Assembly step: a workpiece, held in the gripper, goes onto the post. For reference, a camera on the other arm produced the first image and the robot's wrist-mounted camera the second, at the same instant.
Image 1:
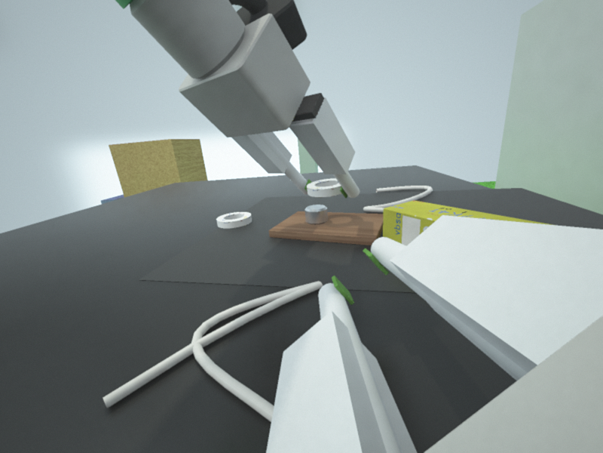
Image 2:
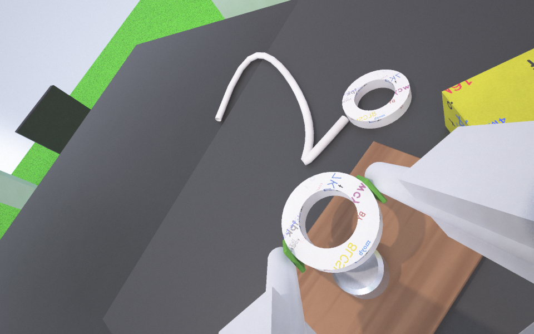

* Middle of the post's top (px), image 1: [315, 207]
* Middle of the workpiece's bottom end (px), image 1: [327, 191]
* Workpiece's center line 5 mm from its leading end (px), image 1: [327, 186]
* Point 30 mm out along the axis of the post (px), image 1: [314, 180]
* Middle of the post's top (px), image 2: [355, 265]
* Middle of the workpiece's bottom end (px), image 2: [332, 222]
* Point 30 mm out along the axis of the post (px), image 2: [333, 248]
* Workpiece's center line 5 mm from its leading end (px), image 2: [329, 219]
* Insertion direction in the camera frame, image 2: [0.51, 0.48, 0.72]
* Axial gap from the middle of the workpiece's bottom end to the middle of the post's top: 0.015 m
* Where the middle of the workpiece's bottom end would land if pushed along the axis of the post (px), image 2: [342, 232]
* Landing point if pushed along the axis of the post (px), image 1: [328, 204]
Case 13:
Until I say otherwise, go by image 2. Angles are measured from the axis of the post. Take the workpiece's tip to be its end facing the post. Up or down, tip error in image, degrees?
Up 4.5°
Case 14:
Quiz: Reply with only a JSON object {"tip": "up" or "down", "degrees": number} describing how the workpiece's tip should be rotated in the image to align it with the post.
{"tip": "down", "degrees": 4.5}
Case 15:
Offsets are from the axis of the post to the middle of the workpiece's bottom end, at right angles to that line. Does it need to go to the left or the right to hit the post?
right
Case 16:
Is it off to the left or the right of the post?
left
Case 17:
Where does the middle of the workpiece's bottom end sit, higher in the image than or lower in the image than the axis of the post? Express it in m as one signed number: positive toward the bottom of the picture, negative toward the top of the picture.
-0.017
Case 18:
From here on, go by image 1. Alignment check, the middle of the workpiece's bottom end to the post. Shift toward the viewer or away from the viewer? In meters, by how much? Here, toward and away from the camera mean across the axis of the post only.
0.010 m toward
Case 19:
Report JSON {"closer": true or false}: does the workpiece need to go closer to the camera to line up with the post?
{"closer": true}
